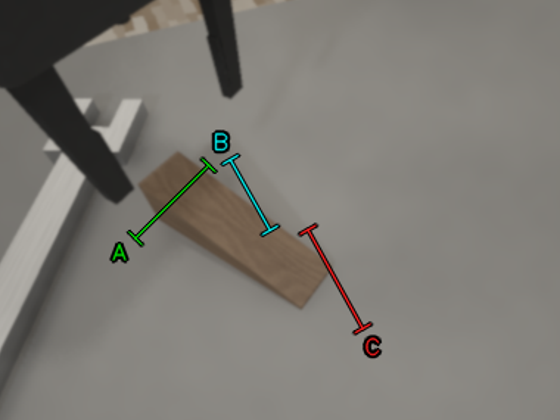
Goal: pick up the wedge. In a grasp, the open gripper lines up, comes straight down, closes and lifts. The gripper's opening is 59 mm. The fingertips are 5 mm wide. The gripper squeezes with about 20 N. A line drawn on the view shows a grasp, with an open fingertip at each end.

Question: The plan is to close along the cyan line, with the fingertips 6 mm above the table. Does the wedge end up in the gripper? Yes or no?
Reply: No
